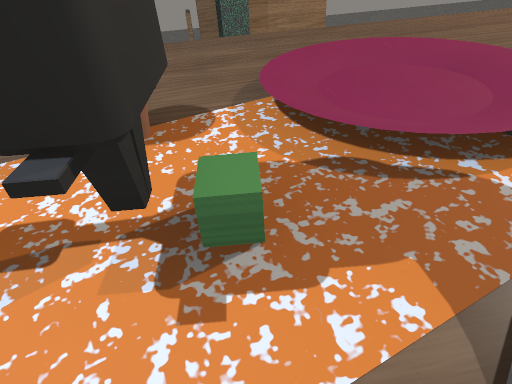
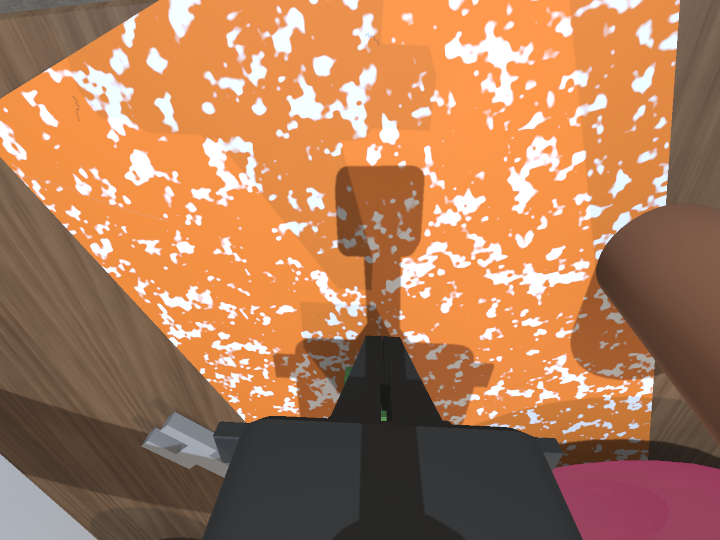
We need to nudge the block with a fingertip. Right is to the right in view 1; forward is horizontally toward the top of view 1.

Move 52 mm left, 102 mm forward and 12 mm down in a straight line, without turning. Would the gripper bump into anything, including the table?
Yes
